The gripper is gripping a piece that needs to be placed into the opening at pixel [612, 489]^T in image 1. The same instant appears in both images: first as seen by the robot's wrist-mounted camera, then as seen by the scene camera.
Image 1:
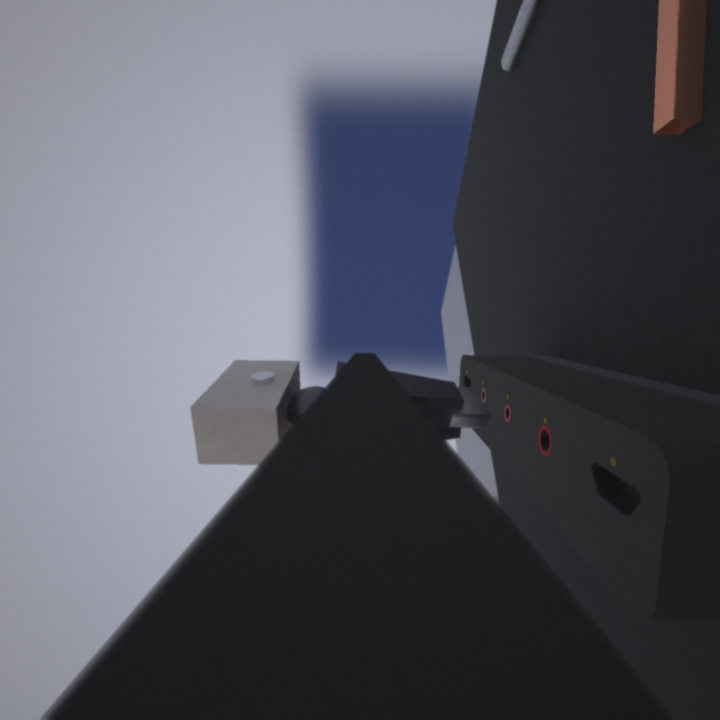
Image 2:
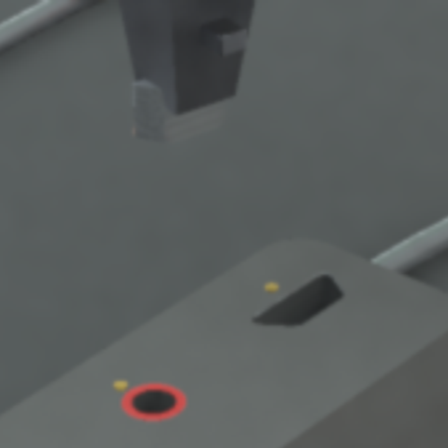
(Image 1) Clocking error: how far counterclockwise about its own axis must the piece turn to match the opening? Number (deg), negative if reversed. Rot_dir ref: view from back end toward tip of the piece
13
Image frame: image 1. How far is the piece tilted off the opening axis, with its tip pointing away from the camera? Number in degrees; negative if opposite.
1
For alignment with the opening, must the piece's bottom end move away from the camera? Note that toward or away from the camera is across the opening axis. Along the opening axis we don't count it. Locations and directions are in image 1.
No
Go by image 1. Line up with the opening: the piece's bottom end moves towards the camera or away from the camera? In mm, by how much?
3.3 mm towards
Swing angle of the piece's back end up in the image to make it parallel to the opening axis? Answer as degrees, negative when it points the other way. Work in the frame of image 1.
1
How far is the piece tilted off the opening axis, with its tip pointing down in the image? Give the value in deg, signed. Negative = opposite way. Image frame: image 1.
-1
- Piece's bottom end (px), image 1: [480, 409]
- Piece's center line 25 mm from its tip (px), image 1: [379, 407]
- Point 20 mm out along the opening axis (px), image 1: [523, 486]
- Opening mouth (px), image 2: [304, 302]
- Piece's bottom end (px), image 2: [186, 128]
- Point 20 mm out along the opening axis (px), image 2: [303, 188]
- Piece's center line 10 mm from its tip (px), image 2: [186, 67]
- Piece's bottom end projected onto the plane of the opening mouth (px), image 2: [192, 292]
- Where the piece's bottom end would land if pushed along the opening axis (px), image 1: [597, 412]
